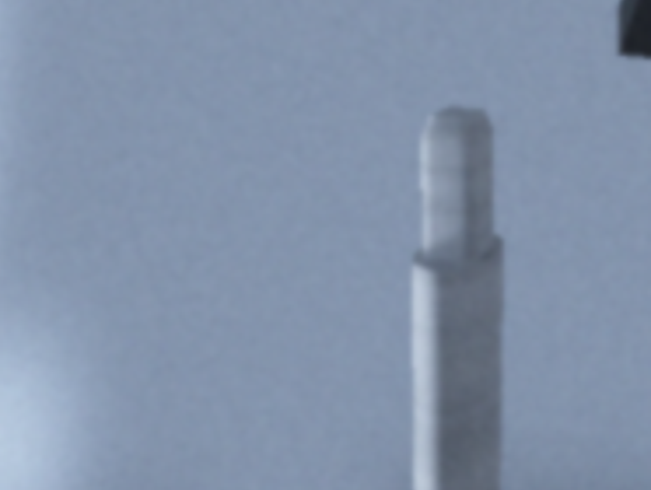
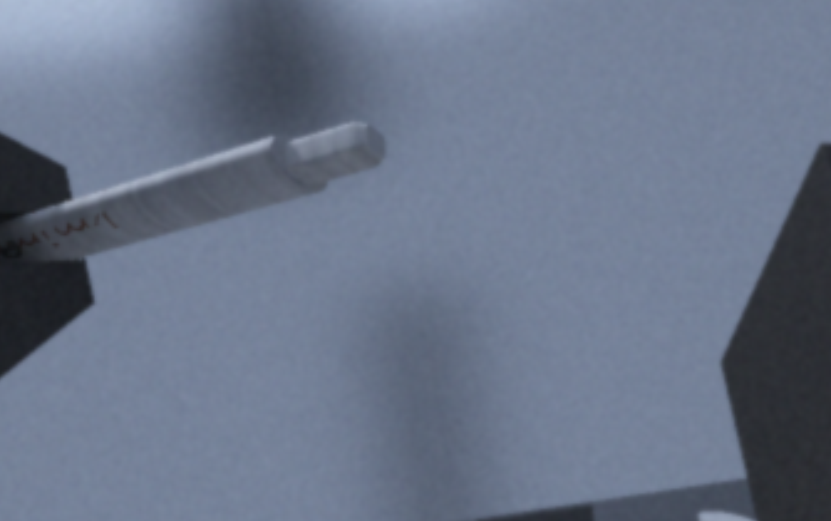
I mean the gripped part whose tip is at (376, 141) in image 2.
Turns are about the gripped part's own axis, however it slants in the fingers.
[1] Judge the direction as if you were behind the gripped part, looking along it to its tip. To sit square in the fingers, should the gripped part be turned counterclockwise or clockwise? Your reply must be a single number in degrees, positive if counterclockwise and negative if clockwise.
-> -20
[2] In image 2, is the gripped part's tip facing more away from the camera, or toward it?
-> Toward
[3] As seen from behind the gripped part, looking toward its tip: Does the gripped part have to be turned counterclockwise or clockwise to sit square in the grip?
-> Clockwise
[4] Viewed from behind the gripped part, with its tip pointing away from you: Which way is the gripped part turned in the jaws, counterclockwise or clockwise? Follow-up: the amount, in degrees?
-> Counterclockwise, 20°
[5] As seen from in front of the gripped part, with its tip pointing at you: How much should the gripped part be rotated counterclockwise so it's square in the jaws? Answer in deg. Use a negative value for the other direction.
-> +20
